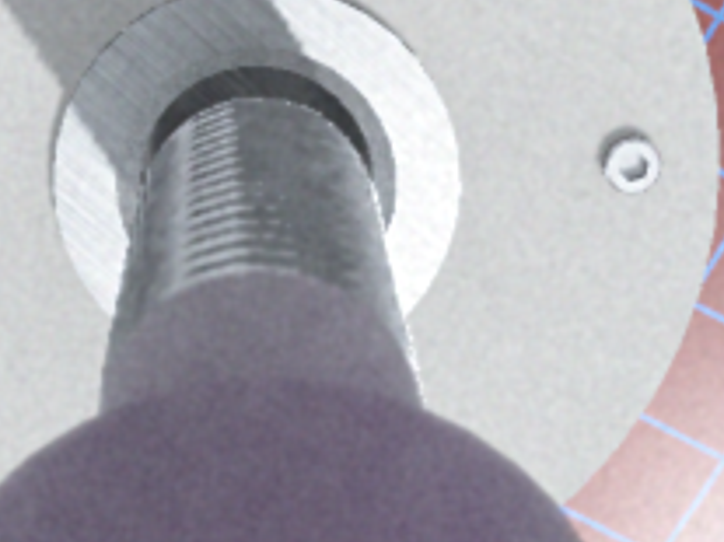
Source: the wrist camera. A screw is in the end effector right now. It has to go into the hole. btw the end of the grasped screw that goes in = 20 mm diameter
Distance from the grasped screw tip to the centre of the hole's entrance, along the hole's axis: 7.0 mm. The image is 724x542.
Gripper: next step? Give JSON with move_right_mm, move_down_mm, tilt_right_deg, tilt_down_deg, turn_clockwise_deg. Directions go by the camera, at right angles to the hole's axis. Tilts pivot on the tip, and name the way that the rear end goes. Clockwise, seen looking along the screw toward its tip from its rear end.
{"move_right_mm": -0.1, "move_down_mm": -0.1, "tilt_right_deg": -1, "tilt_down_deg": -1, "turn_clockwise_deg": 0}

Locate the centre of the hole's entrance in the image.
(256, 187)

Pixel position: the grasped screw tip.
(257, 208)

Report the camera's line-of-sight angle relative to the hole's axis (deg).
15

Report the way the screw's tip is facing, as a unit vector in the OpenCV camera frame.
[-0.01, -0.33, 0.94]

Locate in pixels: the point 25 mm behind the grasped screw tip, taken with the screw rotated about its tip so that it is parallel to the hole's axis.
(255, 302)

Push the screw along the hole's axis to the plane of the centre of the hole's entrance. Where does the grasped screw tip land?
(258, 187)
